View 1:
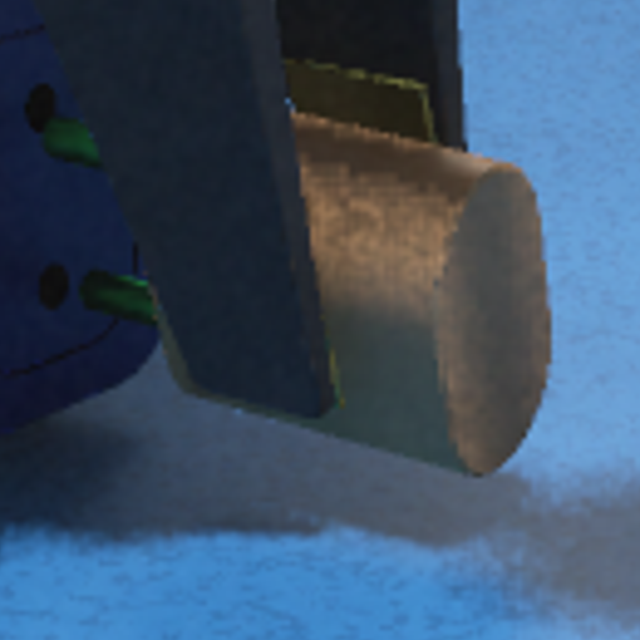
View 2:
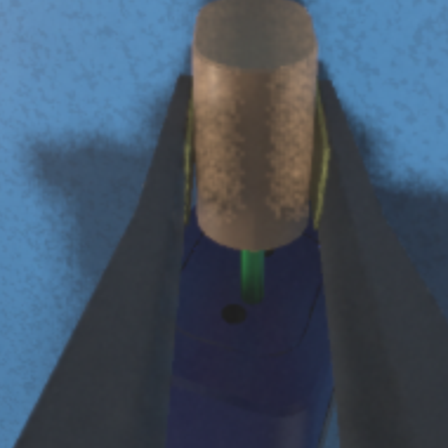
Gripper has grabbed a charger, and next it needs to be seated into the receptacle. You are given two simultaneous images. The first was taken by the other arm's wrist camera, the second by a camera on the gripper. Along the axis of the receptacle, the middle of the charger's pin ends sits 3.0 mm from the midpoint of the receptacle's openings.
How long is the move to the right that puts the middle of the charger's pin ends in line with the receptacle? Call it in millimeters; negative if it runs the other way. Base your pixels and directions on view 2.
0
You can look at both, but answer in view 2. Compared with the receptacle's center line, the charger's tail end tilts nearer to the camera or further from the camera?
further
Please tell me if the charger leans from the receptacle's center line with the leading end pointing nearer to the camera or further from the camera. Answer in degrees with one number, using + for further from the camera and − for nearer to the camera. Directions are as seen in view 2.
-5
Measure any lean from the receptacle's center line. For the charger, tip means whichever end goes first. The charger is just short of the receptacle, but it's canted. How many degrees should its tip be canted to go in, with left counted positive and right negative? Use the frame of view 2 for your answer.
+2°
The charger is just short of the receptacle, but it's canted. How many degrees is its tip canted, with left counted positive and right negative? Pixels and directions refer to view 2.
-2°
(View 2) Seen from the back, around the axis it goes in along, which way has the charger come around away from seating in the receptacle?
Counterclockwise
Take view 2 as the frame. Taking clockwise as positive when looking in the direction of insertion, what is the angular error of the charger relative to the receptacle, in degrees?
-19°
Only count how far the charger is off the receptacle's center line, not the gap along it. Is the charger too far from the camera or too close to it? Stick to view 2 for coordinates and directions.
Too far from the camera, by 1 mm.
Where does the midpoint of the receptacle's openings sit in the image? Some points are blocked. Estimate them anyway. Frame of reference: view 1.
[47, 198]
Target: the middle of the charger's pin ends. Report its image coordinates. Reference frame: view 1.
[70, 213]
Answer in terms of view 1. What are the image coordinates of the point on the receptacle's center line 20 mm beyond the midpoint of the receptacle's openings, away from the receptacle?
[196, 229]
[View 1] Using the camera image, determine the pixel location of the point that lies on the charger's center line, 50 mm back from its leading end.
[478, 320]
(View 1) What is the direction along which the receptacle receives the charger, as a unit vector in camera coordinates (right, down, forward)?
[-0.83, -0.29, 0.49]
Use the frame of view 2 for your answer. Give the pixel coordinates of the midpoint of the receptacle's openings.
[249, 279]
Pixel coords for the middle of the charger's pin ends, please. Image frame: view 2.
[251, 265]
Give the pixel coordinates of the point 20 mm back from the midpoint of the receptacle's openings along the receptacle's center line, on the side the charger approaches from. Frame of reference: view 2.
[254, 205]
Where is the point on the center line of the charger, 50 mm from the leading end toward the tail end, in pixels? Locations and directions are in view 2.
[254, 39]
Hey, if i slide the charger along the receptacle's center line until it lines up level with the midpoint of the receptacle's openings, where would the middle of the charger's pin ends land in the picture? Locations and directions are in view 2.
[250, 275]
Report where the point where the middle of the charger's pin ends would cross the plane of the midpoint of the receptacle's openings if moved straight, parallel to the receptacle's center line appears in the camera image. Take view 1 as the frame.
[48, 208]
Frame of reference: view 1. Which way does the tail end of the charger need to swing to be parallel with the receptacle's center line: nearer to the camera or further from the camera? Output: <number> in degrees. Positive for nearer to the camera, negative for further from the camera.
5
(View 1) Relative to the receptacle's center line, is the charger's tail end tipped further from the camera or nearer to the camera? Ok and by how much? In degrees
further, 5°
